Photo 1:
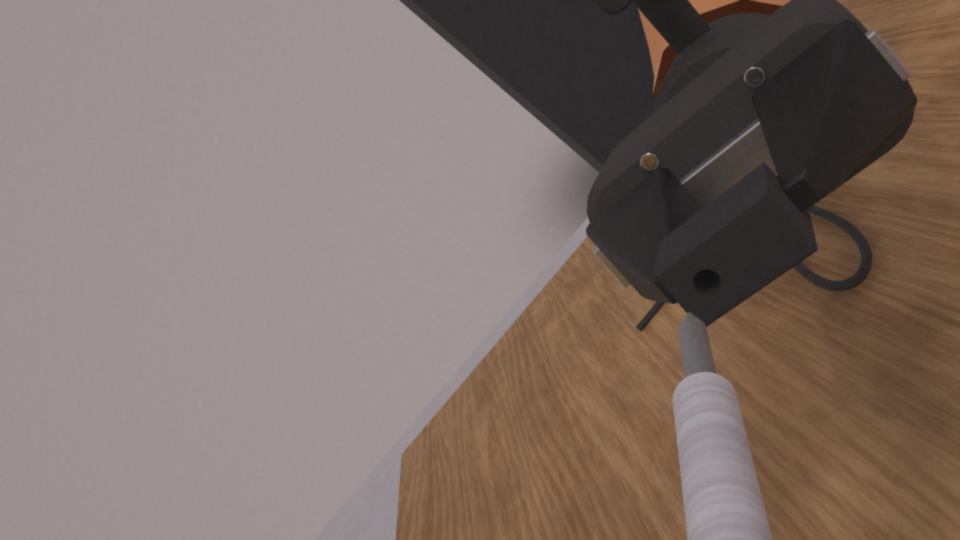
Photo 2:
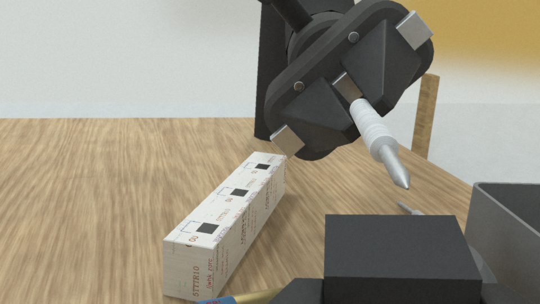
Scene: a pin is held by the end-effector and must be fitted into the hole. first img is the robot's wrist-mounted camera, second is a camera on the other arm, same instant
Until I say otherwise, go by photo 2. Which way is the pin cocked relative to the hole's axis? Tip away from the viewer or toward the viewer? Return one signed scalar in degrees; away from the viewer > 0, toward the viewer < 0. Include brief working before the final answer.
Tip at (407, 189)
50 mm back along its center line: (373, 130)
If it were straight, that would be at (387, 119)
The difference has a component of 6.8 px away from the viewer
At about 2.77 px/mm, that's 6.8 / 2.77 = 2.5 mm
Its tail end leans asin(2.5 / 50) = 3° that way, so its tip points toward the viewer
Final answer: -3

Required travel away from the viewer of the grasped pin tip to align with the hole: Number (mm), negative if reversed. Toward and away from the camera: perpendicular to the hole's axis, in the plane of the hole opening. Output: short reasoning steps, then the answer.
Photo 2: tip at (407, 189), hole at (416, 242)
Photo 1: tip at (689, 314), hole at (706, 282)
Let g be the gap along the axis, d the offset away from photo 2's camera, and s the offset to the right in photo 2
s ≈ 1.3 mm
In photo 2 it looks 13.0 mm out along the axis: 0.57 g - 0.82 d + 0.01 s = 13.0
In photo 1 it looks 5.7 mm out along the axis: 0.37 g + 0.82 d + 0.44 s = 5.7
Solving: g = 19.3 mm, d = -2.4 mm
Final answer: 2.4

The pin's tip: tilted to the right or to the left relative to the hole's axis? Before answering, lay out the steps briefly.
Tip at (407, 189)
50 mm back along its center line: (373, 130)
If it were straight, that would be at (387, 119)
The difference has a component of 16.7 px to the left
At about 3.04 px/mm, that's 16.7 / 3.04 = 5.5 mm
Its tail end leans asin(5.5 / 50) = 6° that way, so its tip points to the right
Final answer: Right
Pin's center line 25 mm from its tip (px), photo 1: (701, 383)
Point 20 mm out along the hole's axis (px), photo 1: (702, 325)
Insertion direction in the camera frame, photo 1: [0.26, -0.35, 0.90]
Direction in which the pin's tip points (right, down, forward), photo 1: [0.14, -0.35, 0.92]
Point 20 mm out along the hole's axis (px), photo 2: (404, 197)
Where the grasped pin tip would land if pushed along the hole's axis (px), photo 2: (420, 232)
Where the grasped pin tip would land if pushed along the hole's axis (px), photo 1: (694, 273)

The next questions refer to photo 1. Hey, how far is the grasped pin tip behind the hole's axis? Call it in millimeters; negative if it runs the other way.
-1.5

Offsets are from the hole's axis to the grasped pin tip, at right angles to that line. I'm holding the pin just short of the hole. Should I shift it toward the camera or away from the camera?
I should shift it away from the camera.

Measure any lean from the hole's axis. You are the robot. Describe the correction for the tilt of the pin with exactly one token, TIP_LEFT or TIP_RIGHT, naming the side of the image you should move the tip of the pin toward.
TIP_RIGHT

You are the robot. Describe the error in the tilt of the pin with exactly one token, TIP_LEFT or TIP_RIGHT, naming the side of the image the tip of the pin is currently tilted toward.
TIP_LEFT

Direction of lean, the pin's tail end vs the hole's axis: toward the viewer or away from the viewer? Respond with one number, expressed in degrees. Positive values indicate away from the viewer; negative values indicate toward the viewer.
-1
